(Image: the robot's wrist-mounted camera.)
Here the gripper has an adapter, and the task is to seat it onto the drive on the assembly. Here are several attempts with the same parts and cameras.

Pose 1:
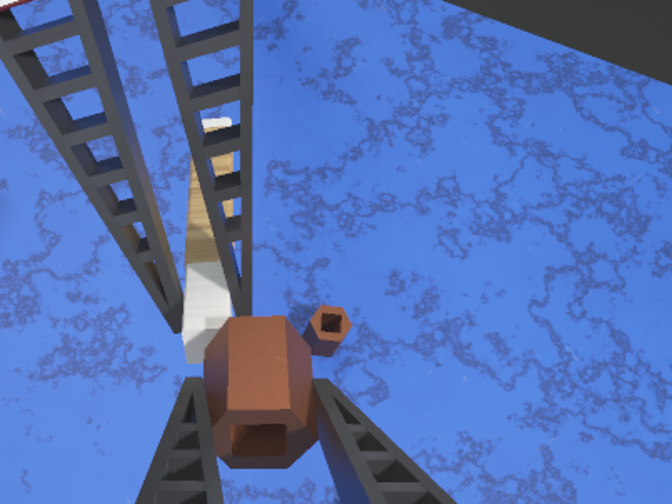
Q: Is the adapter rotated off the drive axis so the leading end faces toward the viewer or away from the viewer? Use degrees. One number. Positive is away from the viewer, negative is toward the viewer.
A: -2
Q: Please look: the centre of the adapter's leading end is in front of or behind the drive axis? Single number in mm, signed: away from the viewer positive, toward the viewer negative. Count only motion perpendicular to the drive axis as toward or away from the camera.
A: -0.5
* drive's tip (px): [207, 346]

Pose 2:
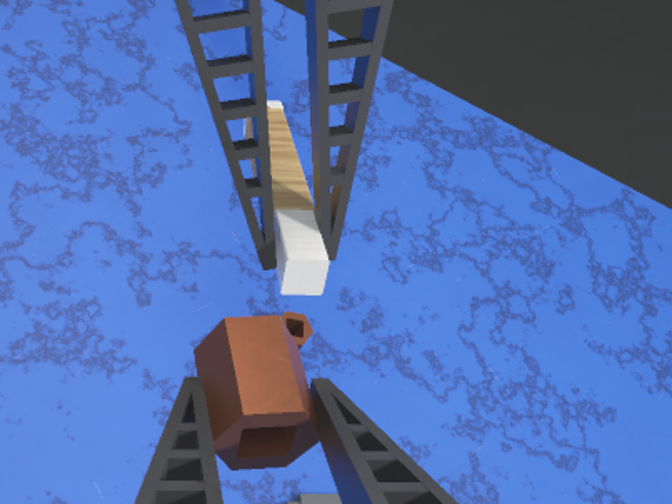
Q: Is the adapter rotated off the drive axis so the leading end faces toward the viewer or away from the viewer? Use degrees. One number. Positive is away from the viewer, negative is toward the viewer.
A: -9
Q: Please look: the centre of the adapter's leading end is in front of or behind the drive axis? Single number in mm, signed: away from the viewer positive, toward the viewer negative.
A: -6.5
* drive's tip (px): [304, 277]

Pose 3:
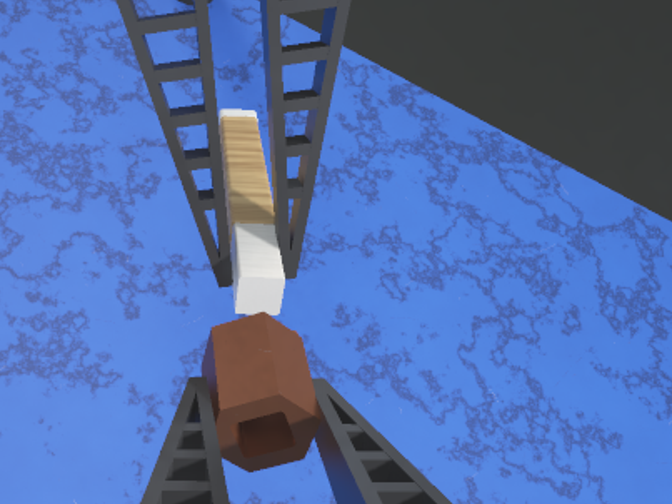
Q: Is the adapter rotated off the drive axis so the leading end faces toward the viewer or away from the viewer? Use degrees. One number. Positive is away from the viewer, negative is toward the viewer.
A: -1
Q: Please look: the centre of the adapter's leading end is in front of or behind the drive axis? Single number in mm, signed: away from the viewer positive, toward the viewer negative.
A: +5.0
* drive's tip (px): [259, 296]

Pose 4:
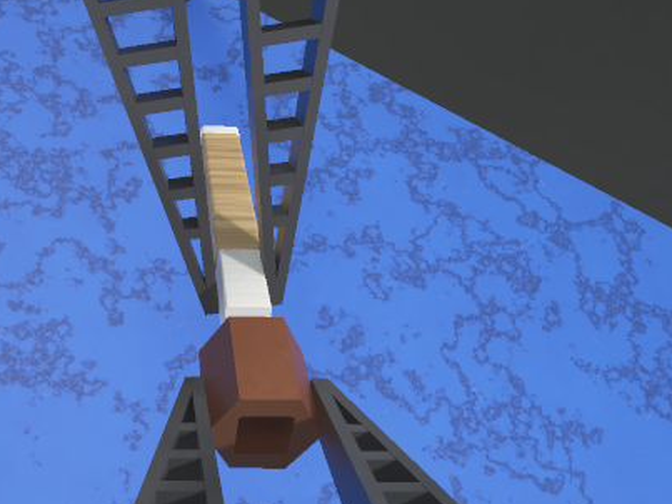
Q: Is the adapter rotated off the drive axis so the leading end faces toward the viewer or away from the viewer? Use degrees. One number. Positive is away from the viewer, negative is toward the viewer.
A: 0
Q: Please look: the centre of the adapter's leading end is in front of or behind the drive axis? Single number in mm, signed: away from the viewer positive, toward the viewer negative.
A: 0.0
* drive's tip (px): [246, 325]
